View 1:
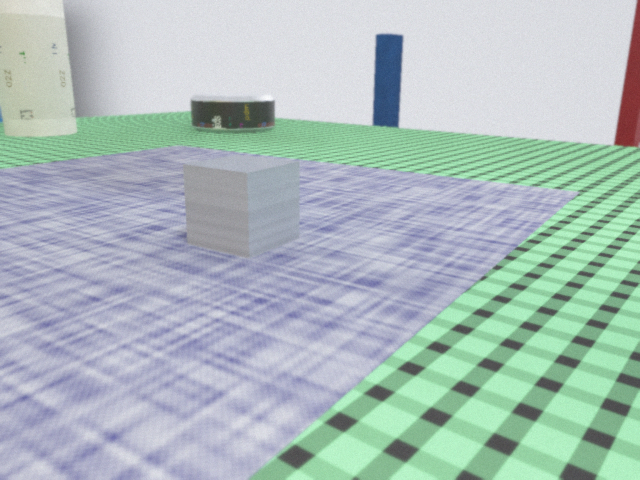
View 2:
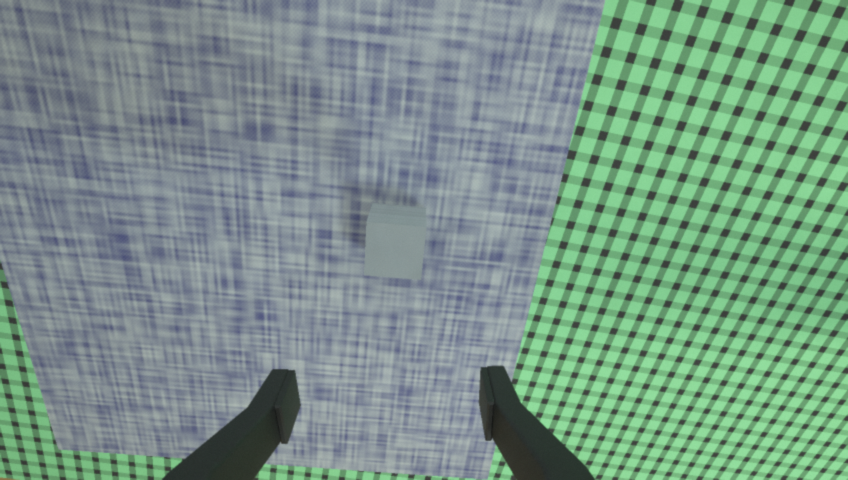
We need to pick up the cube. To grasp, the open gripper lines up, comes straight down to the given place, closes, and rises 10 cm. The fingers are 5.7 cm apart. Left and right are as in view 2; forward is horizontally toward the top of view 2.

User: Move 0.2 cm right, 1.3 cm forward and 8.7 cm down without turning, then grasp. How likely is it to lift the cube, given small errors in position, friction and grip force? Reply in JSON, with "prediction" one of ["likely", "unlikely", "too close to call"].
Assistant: {"prediction": "too close to call"}

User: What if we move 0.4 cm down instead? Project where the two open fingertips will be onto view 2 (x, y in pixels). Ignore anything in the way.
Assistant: (302, 377) and (477, 374)

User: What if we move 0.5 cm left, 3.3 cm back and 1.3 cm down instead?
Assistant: (305, 433) and (458, 430)

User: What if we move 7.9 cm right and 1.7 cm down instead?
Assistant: (534, 351) and (694, 348)

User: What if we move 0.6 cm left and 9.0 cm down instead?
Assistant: (333, 261) and (445, 260)
